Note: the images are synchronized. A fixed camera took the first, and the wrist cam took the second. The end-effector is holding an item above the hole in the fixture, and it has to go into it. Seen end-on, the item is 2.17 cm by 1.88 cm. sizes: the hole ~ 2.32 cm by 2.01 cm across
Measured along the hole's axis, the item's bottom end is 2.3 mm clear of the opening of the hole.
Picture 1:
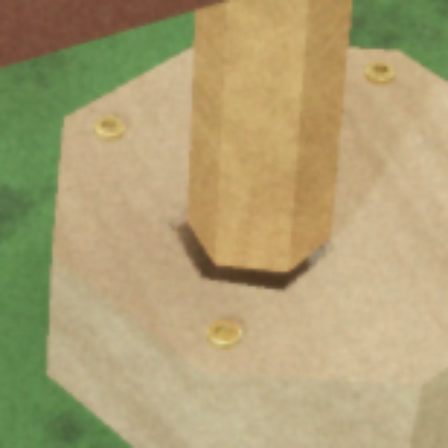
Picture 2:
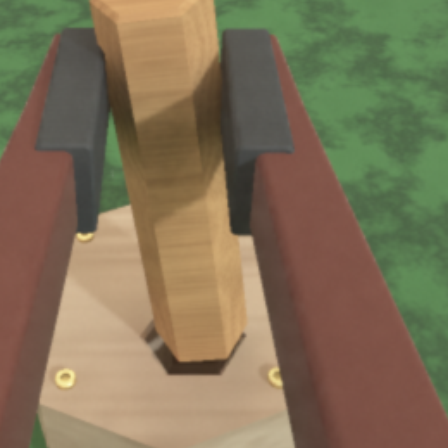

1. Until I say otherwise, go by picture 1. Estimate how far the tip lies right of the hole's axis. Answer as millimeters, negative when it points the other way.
+0.9

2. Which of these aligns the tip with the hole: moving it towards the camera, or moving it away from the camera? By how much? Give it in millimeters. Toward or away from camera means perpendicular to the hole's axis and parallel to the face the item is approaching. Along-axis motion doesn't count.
Away, 2.1 mm

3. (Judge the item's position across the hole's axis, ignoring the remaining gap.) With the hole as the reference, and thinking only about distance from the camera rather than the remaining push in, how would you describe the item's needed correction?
Further from the camera

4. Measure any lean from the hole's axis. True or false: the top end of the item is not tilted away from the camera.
False

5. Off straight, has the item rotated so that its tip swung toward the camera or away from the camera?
Toward the camera
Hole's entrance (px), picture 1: x=252, y=235
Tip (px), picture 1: x=258, y=233
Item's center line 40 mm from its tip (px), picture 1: x=272, y=12
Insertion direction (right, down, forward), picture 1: [-0.02, 0.72, 0.69]
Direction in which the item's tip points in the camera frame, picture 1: [0.01, 0.77, 0.63]
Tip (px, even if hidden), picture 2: x=201, y=329
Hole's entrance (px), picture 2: x=192, y=336
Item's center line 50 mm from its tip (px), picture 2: x=176, y=165
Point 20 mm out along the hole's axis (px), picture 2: x=190, y=276
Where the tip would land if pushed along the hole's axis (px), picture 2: x=202, y=336
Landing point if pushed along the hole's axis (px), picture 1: x=257, y=245

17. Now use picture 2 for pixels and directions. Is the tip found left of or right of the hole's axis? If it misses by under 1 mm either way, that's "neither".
Right

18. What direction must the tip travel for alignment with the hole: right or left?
Left

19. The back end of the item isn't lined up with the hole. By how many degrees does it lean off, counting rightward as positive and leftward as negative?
-5°

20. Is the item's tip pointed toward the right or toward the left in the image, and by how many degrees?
Toward the right, 5°
